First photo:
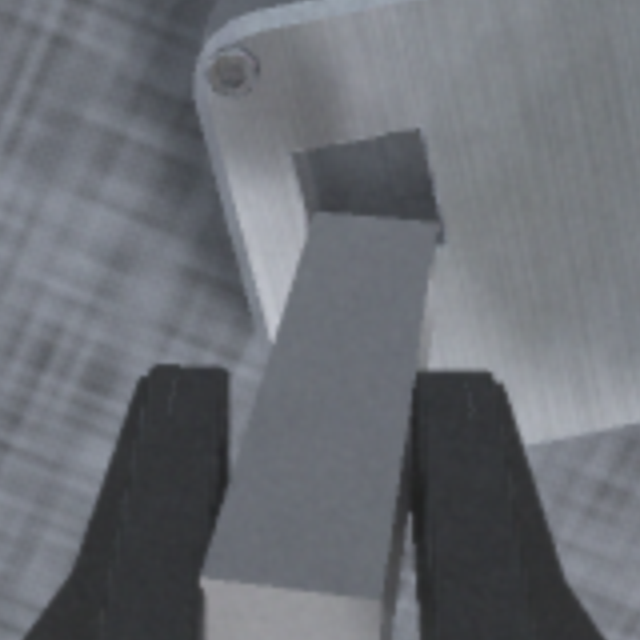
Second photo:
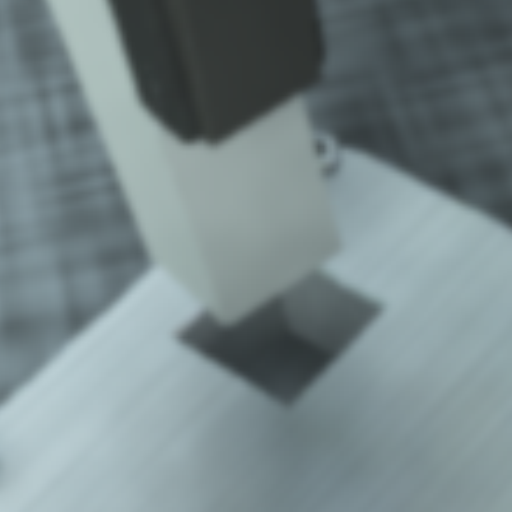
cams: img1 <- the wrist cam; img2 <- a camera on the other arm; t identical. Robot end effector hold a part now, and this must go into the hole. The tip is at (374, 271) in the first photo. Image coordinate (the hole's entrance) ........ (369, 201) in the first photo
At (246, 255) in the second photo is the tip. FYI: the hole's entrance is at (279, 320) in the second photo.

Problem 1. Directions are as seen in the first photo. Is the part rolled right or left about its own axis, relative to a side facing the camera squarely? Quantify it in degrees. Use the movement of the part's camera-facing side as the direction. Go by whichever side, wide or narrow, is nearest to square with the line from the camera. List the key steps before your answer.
Across its tip, its midline runs from (313, 265) to (435, 277)
Square to the camera, that would run from (314, 257) to (434, 286)
So it's rolled about 9° left
Final answer: Left, 9°
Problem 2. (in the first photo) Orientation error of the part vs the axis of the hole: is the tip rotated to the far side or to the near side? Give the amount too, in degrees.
Near side, 1°
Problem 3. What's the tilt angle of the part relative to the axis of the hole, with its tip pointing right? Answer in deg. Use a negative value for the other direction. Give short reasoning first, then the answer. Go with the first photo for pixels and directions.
Tip at (374, 271)
30 mm back along its center line: (333, 460)
If it were straight, that would be at (380, 455)
The difference has a component of 46.9 px left
At about 11.6 px/mm, that's 46.9 / 11.6 = 4.0 mm
Its back end leans asin(4.0 / 30) = 8° that way, so its tip points right
Final answer: 8
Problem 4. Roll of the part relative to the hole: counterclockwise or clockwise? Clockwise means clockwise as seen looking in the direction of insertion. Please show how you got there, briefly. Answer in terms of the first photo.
Across its tip, its midline runs from (313, 265) to (435, 277)
Matched to the hole, that would run from (315, 278) to (434, 264)
So it's rolled about 13° clockwise
Final answer: Clockwise
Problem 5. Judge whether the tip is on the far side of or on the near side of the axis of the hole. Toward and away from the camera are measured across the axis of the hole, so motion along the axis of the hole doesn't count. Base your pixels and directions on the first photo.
Far side
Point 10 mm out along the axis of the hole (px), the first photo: (370, 246)
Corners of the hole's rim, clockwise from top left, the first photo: (290, 155), (419, 129), (446, 246), (319, 270)
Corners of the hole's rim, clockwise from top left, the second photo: (174, 334), (271, 242), (384, 305), (287, 403)
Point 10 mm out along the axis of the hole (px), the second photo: (265, 250)
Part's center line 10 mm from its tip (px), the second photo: (217, 170)
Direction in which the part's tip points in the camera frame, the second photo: [0.16, 0.61, 0.77]
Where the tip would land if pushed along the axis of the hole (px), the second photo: (263, 334)
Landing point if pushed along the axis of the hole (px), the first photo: (372, 219)
